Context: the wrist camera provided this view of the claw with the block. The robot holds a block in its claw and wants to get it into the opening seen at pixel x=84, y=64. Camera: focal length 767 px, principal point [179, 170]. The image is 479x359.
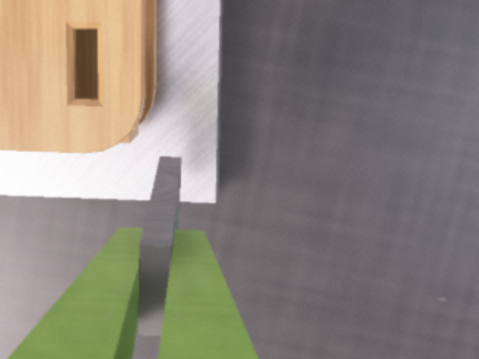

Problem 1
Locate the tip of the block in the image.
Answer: [169, 189]
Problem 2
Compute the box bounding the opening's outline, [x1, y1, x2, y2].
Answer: [71, 28, 97, 100]
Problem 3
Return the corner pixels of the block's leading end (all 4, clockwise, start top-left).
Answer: [159, 156], [181, 156], [179, 222], [158, 221]
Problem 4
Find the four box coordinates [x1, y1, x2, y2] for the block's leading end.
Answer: [158, 156, 181, 222]
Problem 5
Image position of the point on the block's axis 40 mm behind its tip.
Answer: [158, 264]
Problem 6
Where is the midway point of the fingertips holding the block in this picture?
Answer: [162, 242]
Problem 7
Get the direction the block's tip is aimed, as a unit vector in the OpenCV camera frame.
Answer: [0.03, -0.27, 0.96]
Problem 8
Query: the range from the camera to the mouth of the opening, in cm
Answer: 16.5 cm
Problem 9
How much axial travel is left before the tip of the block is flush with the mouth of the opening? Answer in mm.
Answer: Hard to tell from nearly end-on: probably 0 to 13 mm. A side view would settle it.
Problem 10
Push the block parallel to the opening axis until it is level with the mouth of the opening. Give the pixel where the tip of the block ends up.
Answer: [173, 183]
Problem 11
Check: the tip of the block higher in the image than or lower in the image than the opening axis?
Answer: Lower
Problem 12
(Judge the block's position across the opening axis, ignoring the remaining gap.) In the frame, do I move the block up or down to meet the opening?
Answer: up
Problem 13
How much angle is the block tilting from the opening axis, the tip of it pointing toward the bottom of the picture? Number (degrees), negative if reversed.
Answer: -4
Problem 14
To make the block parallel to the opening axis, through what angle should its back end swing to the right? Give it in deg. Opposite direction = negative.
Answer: -5
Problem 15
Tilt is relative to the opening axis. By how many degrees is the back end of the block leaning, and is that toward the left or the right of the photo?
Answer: 5°, toward the right.
